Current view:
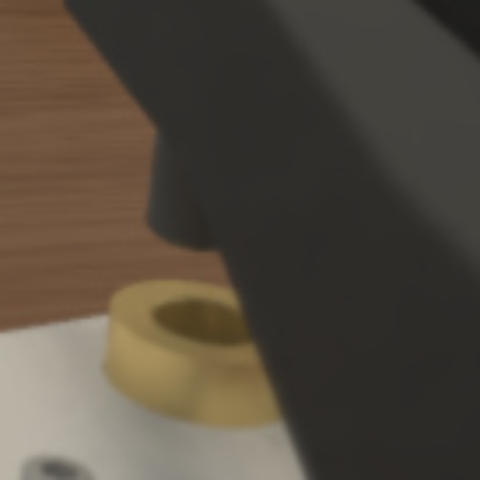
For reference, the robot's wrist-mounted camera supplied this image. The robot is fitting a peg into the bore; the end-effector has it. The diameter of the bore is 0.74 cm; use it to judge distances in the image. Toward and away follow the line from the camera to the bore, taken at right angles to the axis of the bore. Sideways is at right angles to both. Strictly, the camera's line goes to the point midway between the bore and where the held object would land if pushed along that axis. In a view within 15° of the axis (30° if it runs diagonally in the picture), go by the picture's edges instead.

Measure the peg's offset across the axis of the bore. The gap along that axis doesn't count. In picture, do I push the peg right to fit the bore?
Yes

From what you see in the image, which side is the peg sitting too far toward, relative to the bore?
The left

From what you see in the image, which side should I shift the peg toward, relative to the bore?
The right

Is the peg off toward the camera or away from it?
away

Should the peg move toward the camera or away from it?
toward

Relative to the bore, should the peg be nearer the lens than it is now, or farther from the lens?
Nearer
